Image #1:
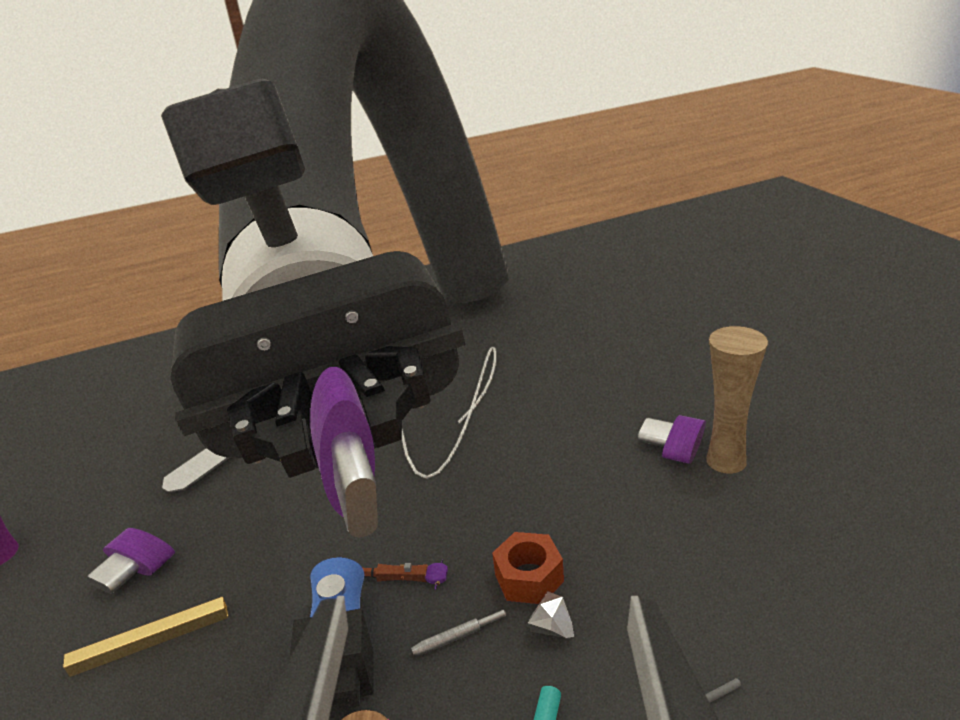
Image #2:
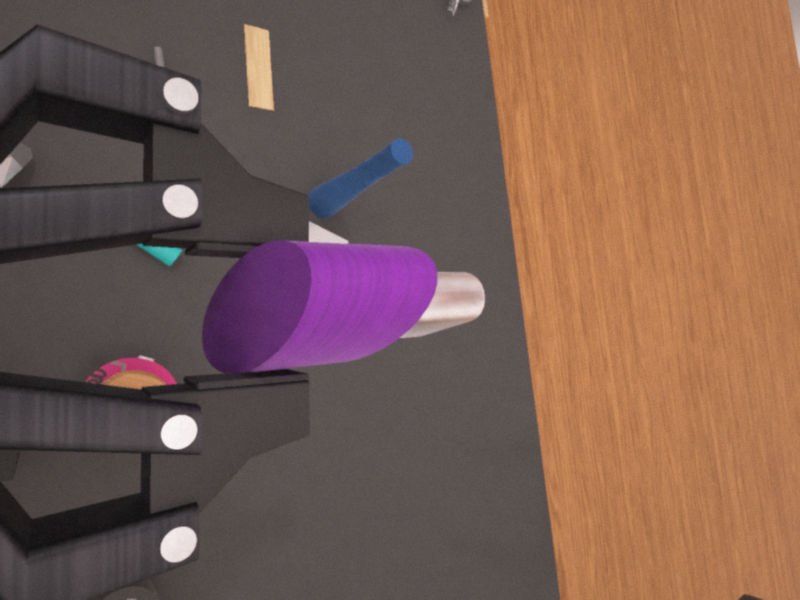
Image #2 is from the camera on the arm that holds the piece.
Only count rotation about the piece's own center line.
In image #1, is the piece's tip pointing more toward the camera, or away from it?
Toward

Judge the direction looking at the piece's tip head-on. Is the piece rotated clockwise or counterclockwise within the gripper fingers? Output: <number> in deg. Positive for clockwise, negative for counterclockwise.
12.3

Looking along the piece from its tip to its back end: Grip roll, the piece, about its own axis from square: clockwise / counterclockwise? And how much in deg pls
12.3° clockwise

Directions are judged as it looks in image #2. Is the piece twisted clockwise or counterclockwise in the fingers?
Counterclockwise
